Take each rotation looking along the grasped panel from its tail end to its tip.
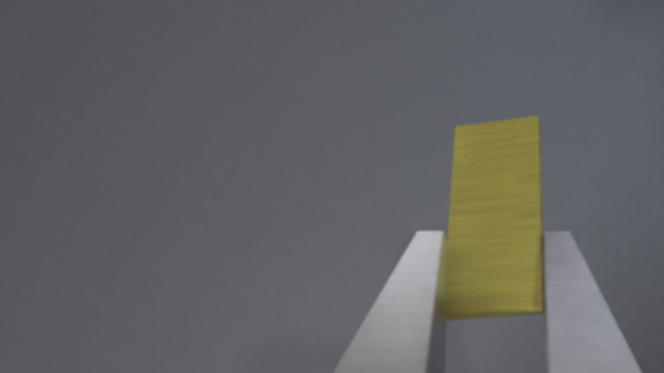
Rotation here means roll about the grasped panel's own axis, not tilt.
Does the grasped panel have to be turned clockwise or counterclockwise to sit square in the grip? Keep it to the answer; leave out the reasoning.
Clockwise
